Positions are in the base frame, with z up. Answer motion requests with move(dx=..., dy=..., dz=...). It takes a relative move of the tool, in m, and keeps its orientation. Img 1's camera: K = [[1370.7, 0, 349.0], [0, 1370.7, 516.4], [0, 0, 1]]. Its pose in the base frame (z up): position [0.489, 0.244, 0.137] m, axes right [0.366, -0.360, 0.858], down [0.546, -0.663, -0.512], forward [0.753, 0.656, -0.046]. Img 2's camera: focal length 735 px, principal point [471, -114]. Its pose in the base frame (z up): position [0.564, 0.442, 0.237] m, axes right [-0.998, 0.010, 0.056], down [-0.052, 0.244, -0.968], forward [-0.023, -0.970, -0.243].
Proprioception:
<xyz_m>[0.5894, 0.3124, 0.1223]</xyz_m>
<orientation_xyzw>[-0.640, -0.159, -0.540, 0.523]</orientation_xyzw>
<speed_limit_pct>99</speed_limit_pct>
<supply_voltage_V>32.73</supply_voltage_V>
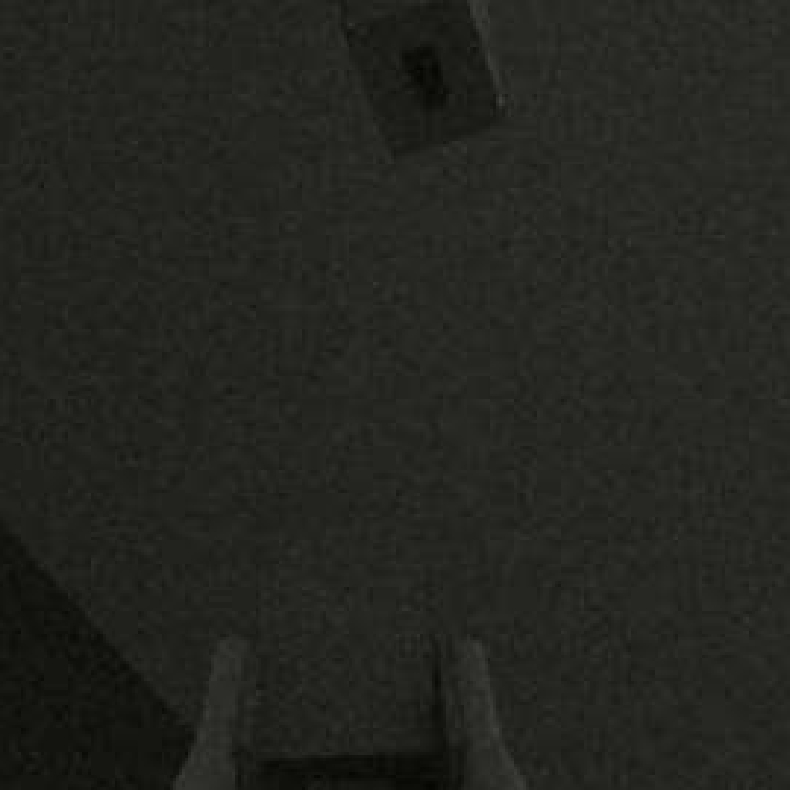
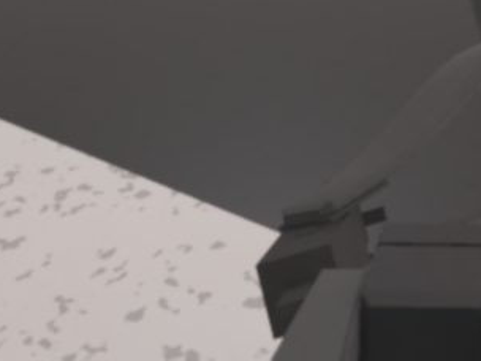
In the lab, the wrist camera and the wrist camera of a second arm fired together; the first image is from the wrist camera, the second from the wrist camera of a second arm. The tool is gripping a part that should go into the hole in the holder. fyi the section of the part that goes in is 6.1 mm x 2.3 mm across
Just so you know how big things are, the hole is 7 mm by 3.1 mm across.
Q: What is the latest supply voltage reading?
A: 32.73 V

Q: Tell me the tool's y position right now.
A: 0.3124 m
